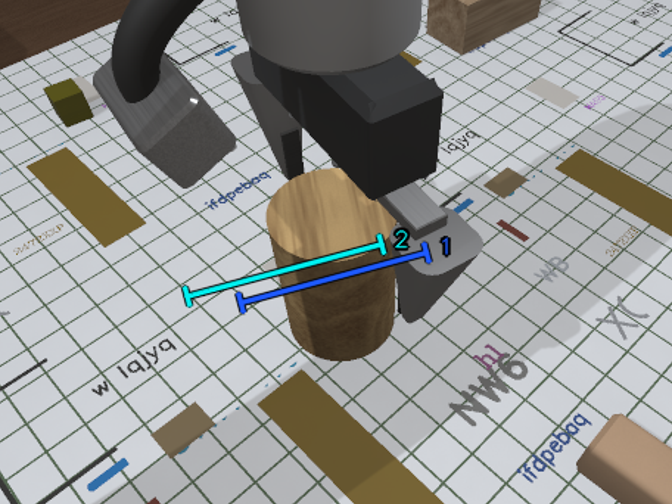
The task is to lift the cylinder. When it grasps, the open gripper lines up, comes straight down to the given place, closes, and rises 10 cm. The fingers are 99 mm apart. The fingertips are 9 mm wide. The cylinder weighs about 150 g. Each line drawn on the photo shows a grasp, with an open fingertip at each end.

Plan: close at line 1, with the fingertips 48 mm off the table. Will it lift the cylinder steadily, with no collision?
Yes
